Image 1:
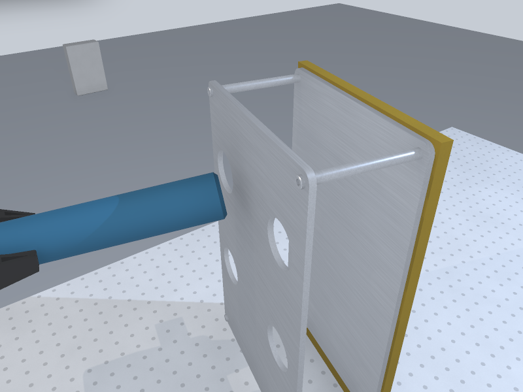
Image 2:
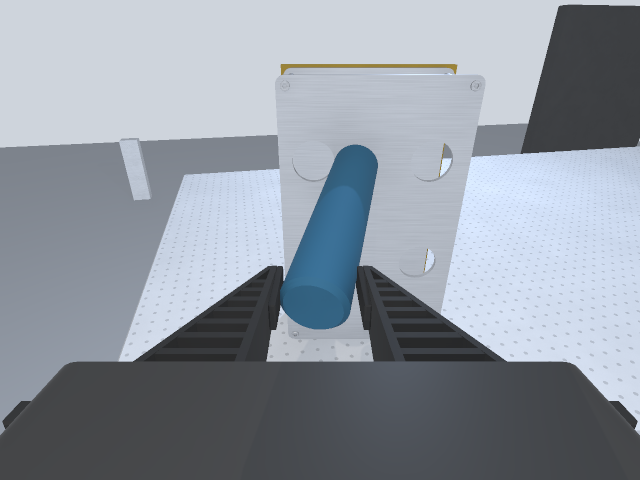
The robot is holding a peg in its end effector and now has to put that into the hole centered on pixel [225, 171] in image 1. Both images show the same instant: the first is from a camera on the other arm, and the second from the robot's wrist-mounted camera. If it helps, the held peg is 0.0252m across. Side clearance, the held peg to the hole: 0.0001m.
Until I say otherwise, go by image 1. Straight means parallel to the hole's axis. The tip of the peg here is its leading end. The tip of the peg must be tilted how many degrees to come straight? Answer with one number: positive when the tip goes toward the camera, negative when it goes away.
-14°
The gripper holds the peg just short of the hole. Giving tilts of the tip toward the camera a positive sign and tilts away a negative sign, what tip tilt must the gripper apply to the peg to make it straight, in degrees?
-14°
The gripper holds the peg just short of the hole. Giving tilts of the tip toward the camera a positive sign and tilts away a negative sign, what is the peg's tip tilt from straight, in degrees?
+14°
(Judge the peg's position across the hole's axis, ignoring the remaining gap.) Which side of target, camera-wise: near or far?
Near.
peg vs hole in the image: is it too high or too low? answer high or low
low
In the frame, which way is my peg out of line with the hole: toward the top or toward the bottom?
bottom
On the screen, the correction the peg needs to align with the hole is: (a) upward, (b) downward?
(a) upward
